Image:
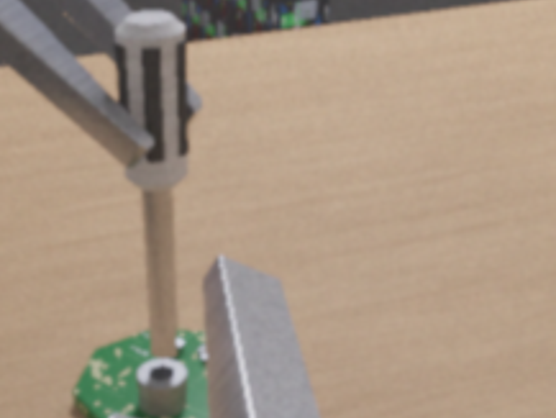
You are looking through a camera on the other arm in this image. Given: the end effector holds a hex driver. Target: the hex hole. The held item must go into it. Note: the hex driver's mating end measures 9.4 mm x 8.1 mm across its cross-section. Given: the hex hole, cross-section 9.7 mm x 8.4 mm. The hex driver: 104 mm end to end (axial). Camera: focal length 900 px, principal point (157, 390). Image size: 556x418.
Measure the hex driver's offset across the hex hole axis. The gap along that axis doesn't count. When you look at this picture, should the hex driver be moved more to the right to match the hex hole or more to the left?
left
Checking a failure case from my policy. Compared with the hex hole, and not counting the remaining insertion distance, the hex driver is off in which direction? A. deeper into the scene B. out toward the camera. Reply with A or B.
A
